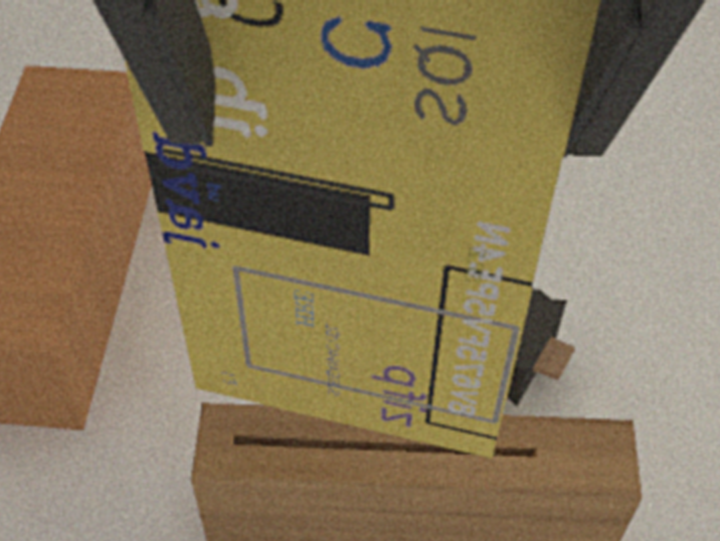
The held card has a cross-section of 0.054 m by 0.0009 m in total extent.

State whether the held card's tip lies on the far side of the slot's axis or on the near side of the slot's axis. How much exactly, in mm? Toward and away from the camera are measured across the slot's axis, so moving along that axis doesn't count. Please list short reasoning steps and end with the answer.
Tip at (341, 421), slot at (383, 445)
Gap along the axis ≈ 7.2 mm
Pushed straight in, it lands at (341, 443)
Its miss has a component of 1.1 px to the far side
Scale that way ≈ 4.63 px/mm
Offset = 1.1 / 4.63 = 0.2 mm
Final answer: far side, 0.2 mm
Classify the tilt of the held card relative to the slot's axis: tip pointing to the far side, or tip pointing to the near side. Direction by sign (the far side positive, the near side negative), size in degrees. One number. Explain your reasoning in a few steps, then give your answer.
If it were straight, the held card would be seen about 34° from end-on
It's seen about 34° from end-on
Its top leans 34 - 34 = 0°
Final answer: 0
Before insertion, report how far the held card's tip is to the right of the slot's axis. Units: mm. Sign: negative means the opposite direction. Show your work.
Tip at (341, 421), slot at (383, 445)
Gap along the axis ≈ 7.2 mm
Pushed straight in, it lands at (341, 443)
Its miss has a component of 42.5 px left
Scale that way ≈ 5.5 px/mm
Offset = 42.5 / 5.5 = 7.7 mm
Final answer: -7.7
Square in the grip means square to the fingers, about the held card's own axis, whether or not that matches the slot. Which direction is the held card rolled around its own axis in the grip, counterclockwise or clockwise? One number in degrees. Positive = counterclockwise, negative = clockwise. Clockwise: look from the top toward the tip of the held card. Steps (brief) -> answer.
Across its tip, its midline runs from (203, 389) to (484, 454)
Square in the fingers, that would run from (196, 415) to (487, 427)
So it's rolled about 13° clockwise
Final answer: -13
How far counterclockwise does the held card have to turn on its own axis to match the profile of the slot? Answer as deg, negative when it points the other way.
13
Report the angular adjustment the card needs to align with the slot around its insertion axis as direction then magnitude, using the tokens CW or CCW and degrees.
CCW 13
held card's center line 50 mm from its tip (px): (339, 210)
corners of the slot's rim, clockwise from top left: (236, 435), (532, 447), (533, 456), (235, 444)
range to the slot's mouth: 18.4 cm
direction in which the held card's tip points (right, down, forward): [0.01, 0.51, 0.86]
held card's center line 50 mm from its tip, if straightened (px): (339, 210)
